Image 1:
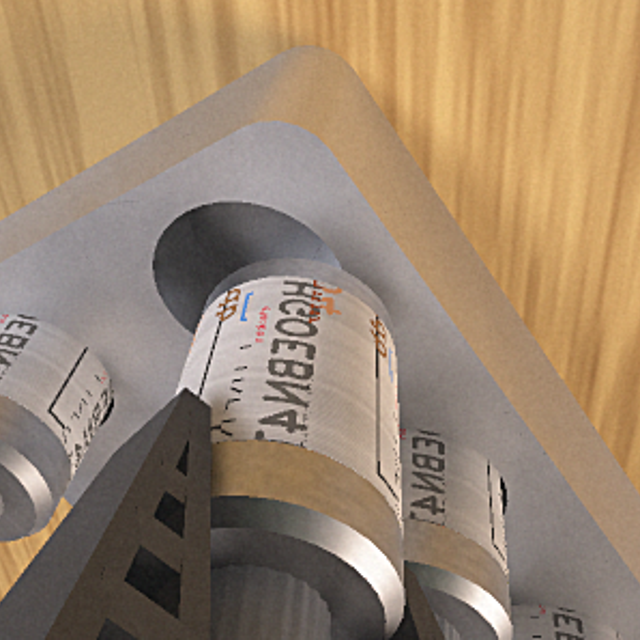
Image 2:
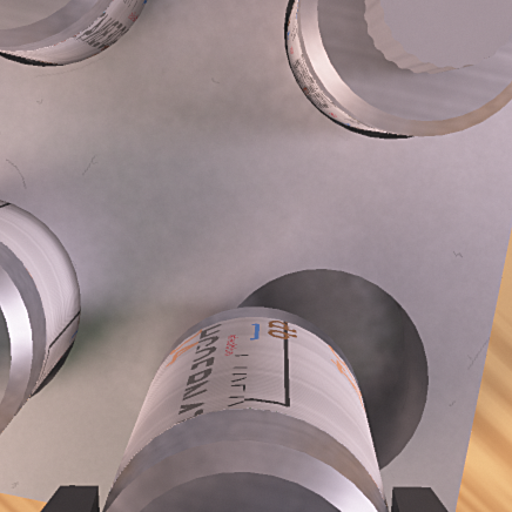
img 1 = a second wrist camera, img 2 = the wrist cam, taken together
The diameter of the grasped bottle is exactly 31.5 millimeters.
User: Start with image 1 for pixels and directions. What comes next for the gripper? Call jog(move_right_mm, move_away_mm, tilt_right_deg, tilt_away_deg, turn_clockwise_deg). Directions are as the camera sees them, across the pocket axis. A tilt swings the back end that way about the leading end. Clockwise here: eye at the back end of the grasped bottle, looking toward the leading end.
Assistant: jog(-10.1, -2.4, -4, 3, 0)
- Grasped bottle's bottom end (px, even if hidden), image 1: [298, 328]
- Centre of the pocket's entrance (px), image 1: [247, 285]
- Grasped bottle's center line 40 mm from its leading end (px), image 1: [262, 579]
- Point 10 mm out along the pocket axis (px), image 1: [232, 328]
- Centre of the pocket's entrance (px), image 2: [319, 378]
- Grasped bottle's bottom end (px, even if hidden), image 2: [255, 405]
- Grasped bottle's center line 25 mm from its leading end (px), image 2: [249, 502]
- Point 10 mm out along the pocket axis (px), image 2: [326, 402]
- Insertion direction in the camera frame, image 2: [-0.01, 0.03, 1.00]
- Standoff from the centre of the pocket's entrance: 3.4 mm
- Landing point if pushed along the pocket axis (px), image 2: [255, 397]
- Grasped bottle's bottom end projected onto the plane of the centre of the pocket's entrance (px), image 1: [301, 314]
